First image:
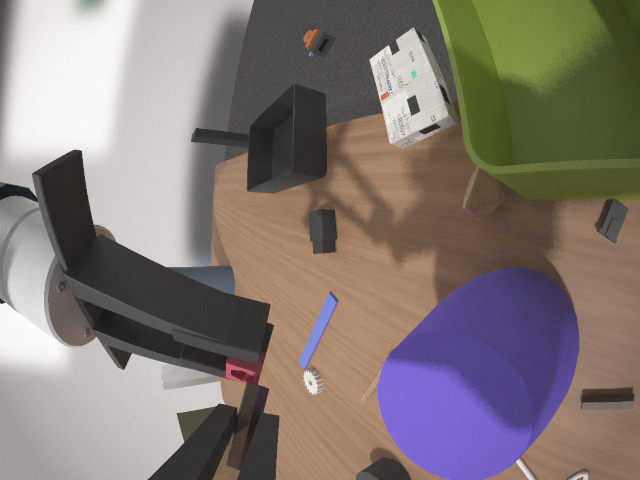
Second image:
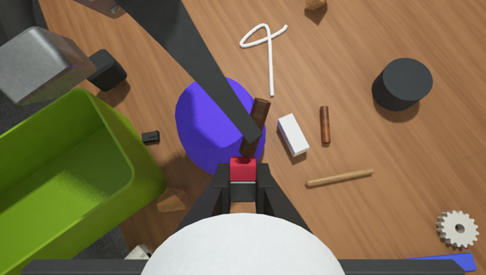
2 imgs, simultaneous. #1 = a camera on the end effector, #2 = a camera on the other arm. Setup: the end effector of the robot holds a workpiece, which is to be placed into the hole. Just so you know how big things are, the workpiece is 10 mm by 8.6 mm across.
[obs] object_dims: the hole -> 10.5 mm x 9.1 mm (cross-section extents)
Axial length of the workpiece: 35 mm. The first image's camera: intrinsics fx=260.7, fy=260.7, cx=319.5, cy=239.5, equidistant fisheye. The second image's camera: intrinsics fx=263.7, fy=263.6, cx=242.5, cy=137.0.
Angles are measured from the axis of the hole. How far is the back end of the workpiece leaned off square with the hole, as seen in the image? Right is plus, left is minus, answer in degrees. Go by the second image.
16°

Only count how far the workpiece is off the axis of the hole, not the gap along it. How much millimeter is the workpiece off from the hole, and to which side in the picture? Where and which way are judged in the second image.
1.9 mm to the right

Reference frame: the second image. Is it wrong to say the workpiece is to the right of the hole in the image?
No

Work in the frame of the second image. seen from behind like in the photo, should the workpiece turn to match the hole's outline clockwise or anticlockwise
anticlockwise

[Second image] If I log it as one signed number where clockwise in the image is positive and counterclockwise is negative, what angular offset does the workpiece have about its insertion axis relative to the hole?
9°

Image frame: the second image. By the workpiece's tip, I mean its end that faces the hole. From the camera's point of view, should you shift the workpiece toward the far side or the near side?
The near side
